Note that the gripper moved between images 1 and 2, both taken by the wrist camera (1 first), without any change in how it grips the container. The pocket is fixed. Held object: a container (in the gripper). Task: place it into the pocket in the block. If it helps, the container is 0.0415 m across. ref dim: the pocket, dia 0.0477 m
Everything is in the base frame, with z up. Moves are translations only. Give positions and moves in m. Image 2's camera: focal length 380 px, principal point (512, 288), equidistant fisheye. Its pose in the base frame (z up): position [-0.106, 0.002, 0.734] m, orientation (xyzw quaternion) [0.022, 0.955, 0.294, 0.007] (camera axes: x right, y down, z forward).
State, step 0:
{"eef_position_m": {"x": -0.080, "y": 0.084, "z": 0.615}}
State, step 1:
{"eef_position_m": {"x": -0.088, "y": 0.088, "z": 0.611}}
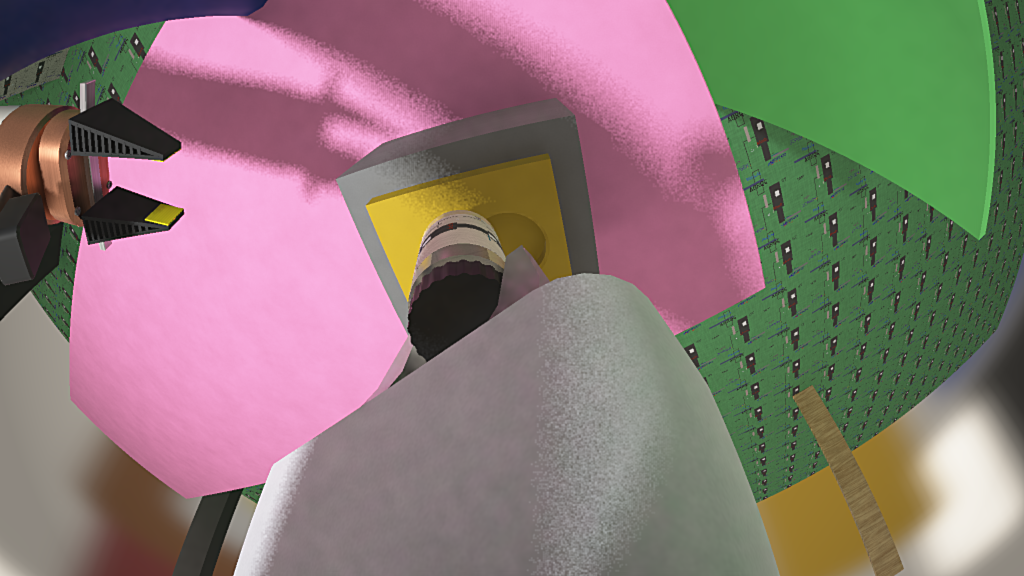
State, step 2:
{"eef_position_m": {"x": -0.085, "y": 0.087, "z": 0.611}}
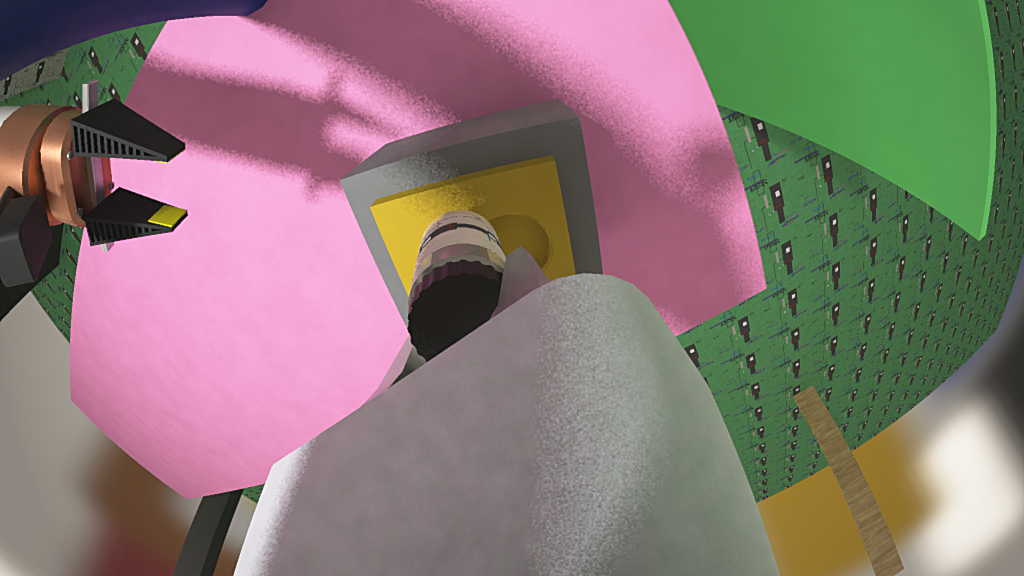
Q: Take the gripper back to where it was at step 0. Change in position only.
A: {"x": 0.005, "y": -0.003, "z": 0.004}
